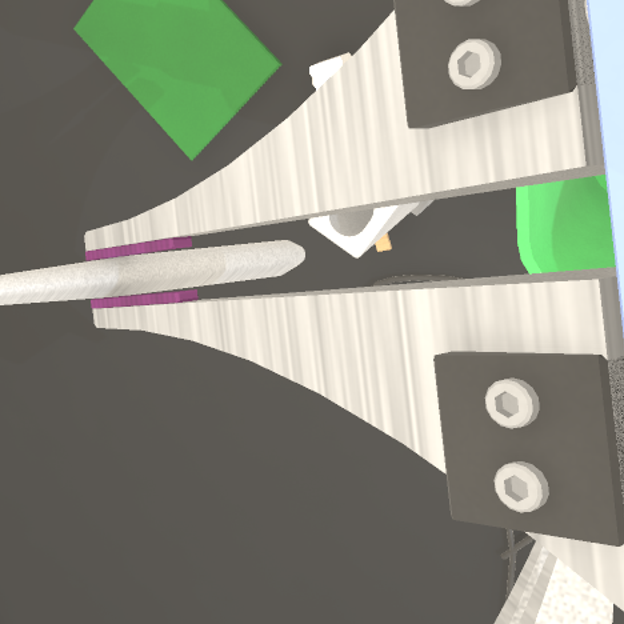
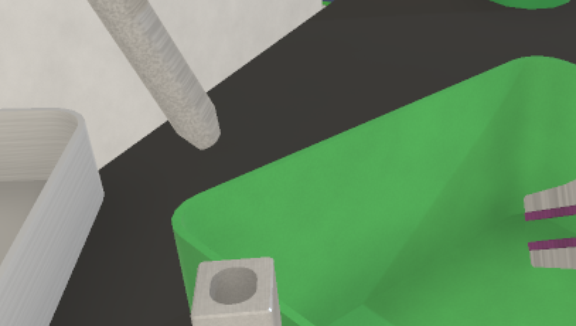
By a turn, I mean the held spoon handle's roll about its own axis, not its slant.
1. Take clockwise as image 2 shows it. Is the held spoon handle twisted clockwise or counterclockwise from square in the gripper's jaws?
Counterclockwise
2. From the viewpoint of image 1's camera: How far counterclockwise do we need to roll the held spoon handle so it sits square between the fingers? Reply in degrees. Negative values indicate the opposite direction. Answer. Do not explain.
-27.0
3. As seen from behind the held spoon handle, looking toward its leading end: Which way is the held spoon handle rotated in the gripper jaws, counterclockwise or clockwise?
Counterclockwise
